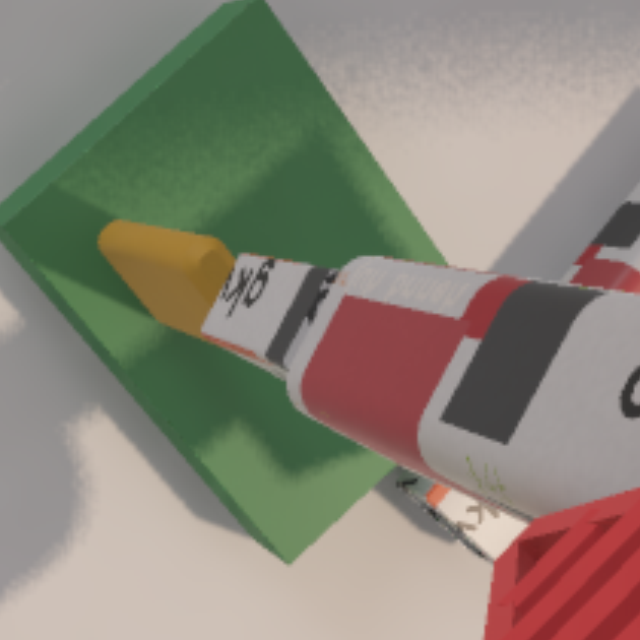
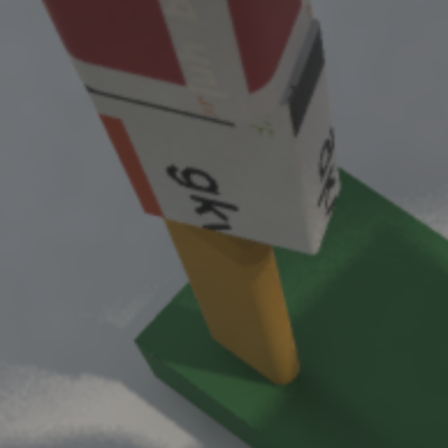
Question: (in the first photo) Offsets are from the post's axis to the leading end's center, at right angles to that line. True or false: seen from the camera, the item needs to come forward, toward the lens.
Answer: True
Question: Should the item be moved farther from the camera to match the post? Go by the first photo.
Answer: No
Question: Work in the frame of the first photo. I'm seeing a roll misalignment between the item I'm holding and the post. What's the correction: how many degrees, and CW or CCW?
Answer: 21° CW
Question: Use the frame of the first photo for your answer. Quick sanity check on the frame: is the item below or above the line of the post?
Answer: Below
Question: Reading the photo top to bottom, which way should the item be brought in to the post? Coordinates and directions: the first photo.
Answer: Toward the top
